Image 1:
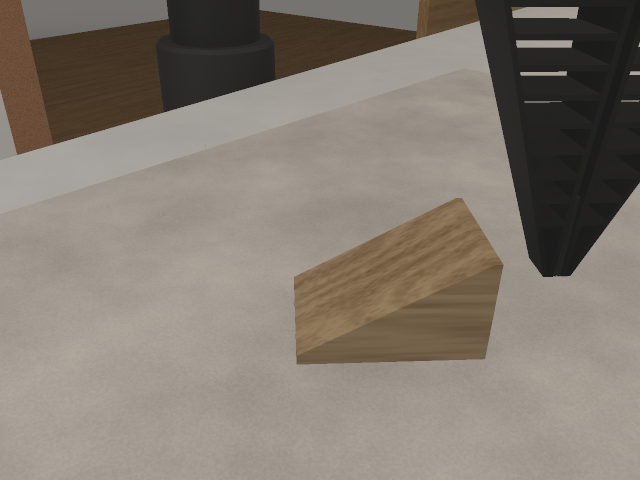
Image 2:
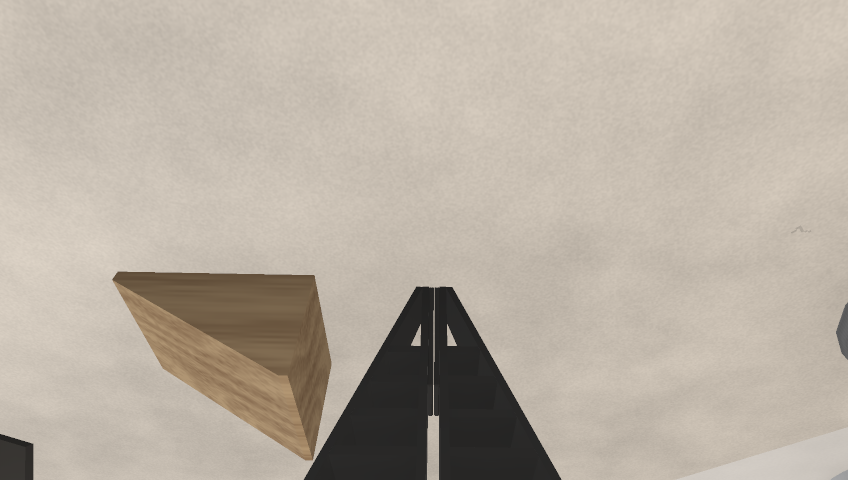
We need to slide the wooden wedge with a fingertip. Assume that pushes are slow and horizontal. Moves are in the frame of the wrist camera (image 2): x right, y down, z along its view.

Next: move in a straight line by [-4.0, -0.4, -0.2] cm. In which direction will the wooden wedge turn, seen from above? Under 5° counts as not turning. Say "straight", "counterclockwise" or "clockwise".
counterclockwise

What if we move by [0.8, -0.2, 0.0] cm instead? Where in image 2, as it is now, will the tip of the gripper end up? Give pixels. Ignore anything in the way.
[465, 294]
